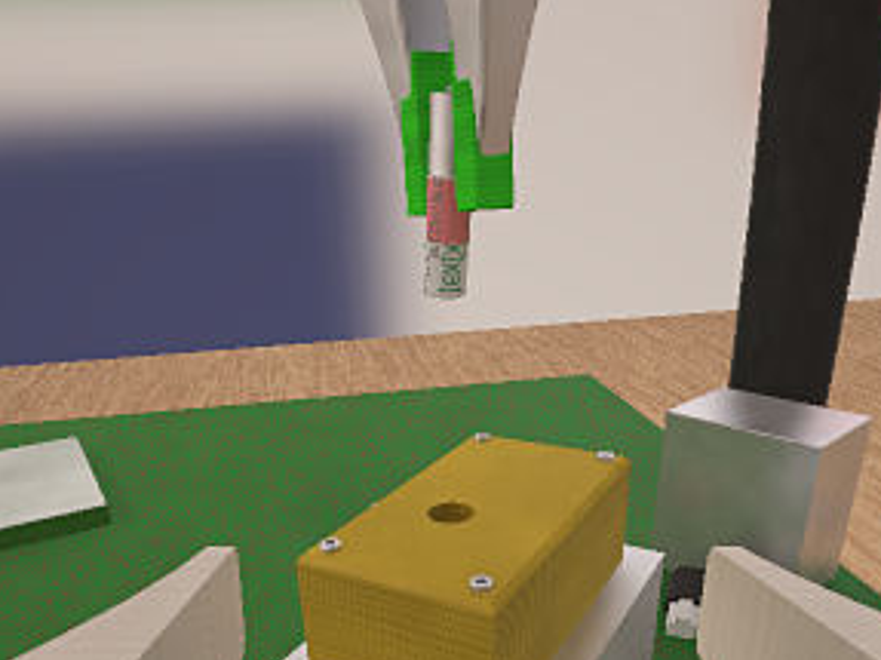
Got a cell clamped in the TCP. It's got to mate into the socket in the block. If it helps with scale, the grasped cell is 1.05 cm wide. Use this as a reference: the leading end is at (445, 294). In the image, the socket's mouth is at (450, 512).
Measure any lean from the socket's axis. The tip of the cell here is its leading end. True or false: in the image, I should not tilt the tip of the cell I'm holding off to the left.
True
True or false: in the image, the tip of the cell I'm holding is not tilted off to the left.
False
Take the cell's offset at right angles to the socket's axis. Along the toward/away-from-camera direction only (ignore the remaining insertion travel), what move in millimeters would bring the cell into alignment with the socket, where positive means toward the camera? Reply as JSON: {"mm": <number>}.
{"mm": 38.9}
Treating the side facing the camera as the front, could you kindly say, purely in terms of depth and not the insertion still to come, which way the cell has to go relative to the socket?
Toward the front
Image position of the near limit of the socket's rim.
(451, 523)
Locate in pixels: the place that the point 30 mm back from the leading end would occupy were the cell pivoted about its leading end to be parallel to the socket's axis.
(441, 162)
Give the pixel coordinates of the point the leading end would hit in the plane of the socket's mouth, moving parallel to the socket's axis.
(448, 451)
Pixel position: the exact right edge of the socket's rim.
(475, 512)
